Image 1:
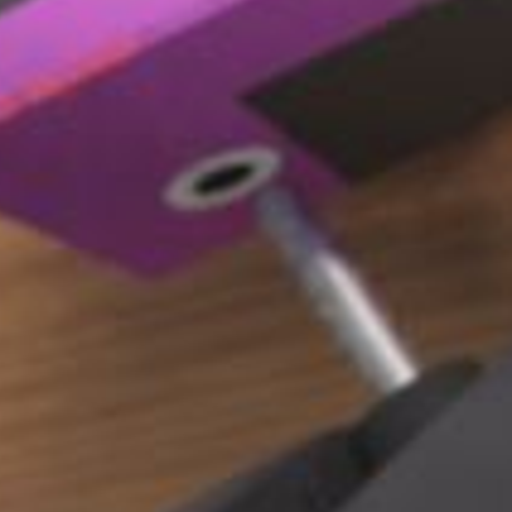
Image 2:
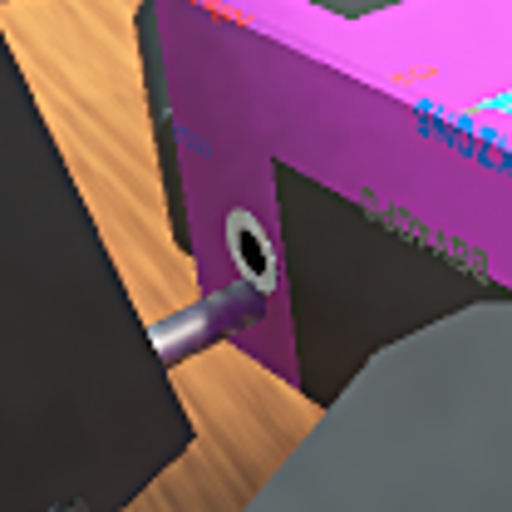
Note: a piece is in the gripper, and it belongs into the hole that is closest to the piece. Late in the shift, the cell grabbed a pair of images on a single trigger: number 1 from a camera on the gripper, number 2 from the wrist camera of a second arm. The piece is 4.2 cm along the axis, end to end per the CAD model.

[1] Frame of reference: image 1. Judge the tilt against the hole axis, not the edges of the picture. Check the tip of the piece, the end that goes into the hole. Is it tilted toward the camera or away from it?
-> Away from it
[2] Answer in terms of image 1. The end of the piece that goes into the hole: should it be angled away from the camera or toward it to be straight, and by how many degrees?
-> Toward the camera, 6°
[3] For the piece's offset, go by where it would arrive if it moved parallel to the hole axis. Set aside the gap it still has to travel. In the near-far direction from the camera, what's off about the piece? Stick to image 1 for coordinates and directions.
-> It's too far from the camera.
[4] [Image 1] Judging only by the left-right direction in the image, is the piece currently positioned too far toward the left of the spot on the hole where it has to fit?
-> No
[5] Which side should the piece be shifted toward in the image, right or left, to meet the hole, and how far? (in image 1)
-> Left, 2.7 mm
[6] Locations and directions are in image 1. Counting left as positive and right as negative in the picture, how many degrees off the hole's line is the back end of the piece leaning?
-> -10°
